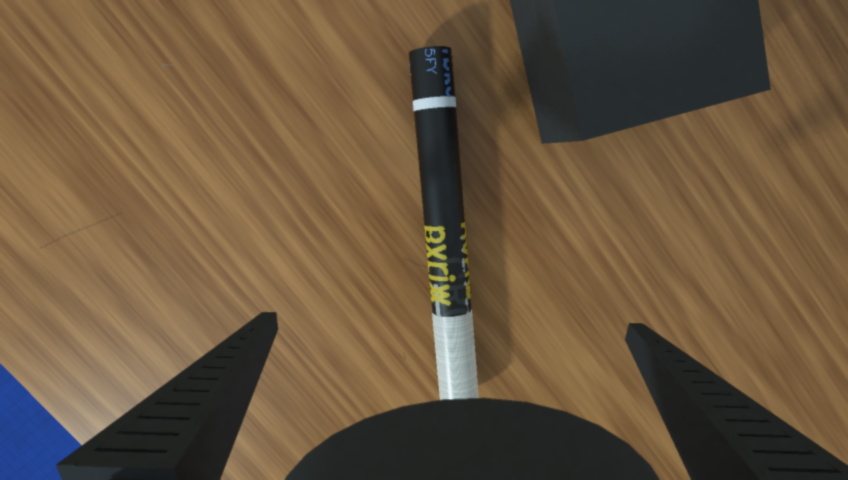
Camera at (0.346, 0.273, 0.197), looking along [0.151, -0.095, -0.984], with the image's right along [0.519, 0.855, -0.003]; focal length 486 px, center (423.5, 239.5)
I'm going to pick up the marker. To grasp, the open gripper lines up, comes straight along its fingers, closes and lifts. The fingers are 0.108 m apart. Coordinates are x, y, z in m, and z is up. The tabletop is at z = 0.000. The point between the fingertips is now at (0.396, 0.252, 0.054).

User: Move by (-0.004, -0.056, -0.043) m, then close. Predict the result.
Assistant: A finger hits the marker on the way in.

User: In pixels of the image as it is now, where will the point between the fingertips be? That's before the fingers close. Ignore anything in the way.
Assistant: (322, 347)

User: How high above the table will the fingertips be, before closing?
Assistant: 0.010 m

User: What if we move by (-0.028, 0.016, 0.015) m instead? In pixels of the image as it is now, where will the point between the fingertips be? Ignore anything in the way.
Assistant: (454, 231)

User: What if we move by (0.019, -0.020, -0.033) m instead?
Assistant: (429, 361)

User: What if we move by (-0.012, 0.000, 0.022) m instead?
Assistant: (433, 316)

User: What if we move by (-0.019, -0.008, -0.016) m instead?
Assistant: (399, 276)

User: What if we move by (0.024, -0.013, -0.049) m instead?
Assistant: (449, 345)

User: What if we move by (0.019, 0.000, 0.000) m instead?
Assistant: (483, 376)

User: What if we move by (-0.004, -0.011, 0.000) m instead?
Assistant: (415, 333)

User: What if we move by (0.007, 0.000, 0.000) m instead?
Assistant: (463, 344)
